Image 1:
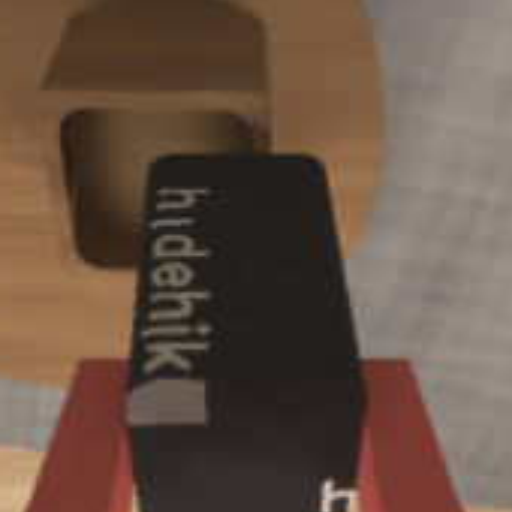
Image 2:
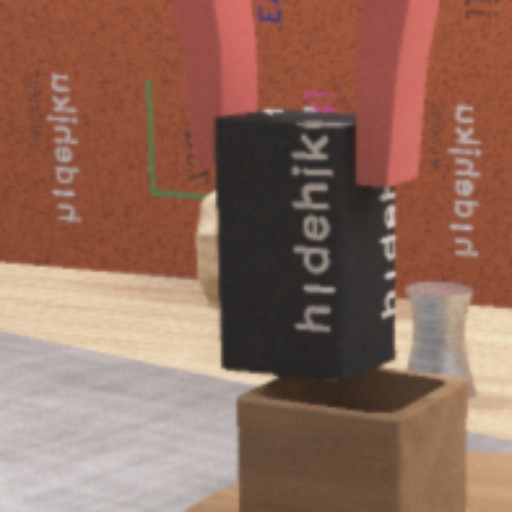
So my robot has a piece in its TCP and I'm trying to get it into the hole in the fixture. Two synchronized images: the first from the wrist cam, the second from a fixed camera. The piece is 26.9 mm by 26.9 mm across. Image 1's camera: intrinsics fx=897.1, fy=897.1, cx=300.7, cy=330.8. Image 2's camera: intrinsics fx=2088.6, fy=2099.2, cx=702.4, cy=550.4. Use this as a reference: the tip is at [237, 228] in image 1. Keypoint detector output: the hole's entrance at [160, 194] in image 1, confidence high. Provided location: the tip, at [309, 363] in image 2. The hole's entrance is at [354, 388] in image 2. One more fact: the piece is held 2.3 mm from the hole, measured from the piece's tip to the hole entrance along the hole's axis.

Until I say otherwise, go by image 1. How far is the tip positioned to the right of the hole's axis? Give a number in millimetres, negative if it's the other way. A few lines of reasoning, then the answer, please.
Tip at [237, 228], hole at [160, 194]
Gap along the axis ≈ 2.3 mm
Pushed straight in, it lands at [237, 220]
Its miss has a component of 79.5 px to the right
Scale that way ≈ 6.44 px/mm
Offset = 79.5 / 6.44 = 12.3 mm
=> 12.3
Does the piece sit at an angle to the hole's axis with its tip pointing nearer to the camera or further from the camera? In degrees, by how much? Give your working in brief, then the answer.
If it were straight, the piece would be seen about 33° from end-on
It's seen about 35° from end-on
Its back end leans 35 - 33 = 2° further from the camera, so its tip points nearer to the camera
=> 2° nearer
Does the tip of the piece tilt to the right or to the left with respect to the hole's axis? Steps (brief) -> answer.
Tip at [237, 228]
30 mm back along its center line: [243, 361]
If it were straight, that would be at [235, 353]
The difference has a component of 8.4 px to the right
At about 7.62 px/mm, that's 8.4 / 7.62 = 1.1 mm
Its back end leans asin(1.1 / 30) = 2° that way, so its tip points to the left
=> Left
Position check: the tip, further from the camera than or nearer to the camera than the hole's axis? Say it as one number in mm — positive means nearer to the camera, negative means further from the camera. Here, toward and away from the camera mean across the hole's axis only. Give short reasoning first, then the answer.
Image 1: tip at [237, 228], hole at [160, 194]
Image 2: tip at [309, 363], hole at [354, 388]
Let g be the gap along the axis, d the offset away from image 1's camera, and s the offset to the right in image 1
s ≈ 12.3 mm
In image 1 it looks 3.2 mm out along the axis: 0.51 g + 0.85 d - 0.07 s = 3.2
In image 2 it looks 4.7 mm out along the axis: 0.96 g + 0.22 d + 0.14 s = 4.7
Solving: g = 2.3 mm, d = 3.4 mm
=> -3.4
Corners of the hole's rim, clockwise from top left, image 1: [53, 107], [252, 110], [252, 270], [77, 269]
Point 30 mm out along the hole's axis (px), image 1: [142, 314]
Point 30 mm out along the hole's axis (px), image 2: [354, 232]
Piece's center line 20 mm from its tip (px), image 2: [308, 260]
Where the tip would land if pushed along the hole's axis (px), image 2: [310, 374]
